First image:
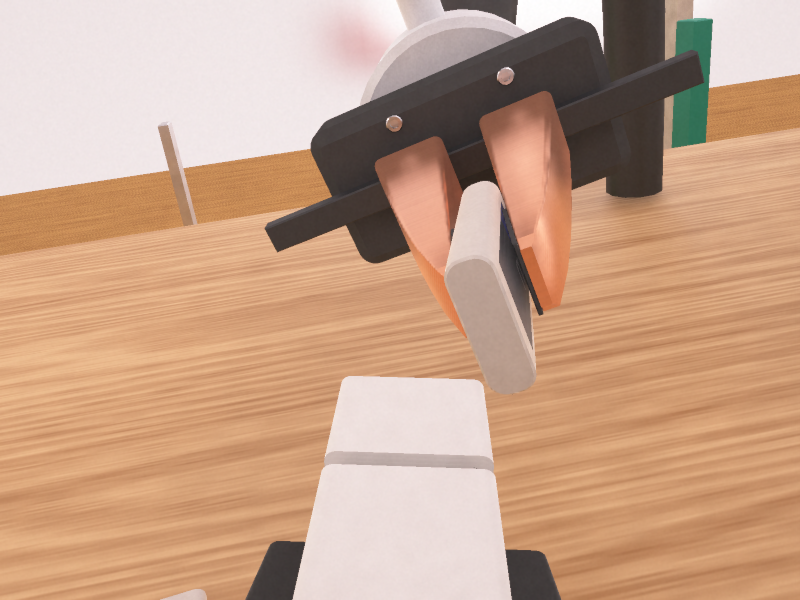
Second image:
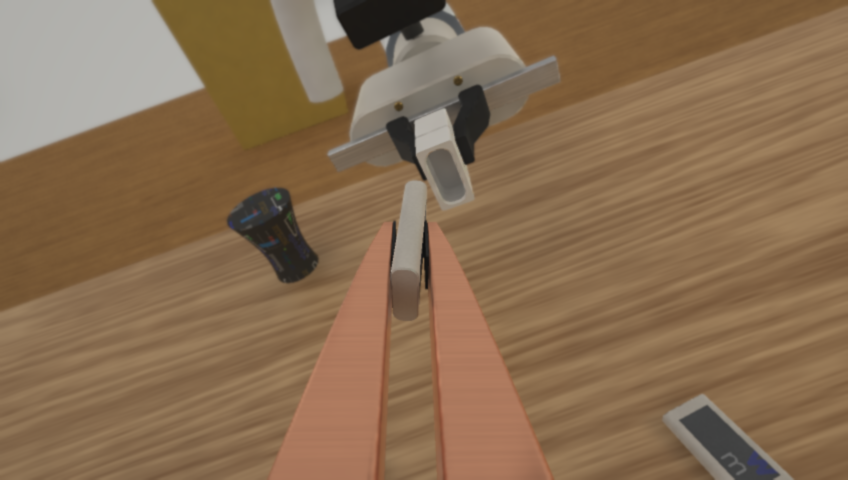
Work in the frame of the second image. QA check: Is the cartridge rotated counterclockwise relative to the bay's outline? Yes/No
No
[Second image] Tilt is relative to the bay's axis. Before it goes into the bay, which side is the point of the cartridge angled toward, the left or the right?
It's angled toward the right.
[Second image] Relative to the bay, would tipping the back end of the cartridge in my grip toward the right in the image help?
Yes
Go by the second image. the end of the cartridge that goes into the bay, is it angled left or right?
right
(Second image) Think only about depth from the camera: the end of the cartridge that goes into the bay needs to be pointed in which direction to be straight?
Away from the camera
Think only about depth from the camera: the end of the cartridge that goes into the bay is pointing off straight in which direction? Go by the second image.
Toward the camera
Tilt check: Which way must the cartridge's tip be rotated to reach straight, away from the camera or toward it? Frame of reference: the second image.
The tip must be rotated 2° away from the camera.
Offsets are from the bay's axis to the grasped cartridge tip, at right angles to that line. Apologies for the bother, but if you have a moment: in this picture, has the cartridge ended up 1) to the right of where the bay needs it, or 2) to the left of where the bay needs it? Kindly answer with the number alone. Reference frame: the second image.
2
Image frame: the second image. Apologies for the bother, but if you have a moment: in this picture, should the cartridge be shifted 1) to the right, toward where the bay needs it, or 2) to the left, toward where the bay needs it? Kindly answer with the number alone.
1
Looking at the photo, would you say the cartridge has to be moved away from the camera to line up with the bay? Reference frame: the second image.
Yes
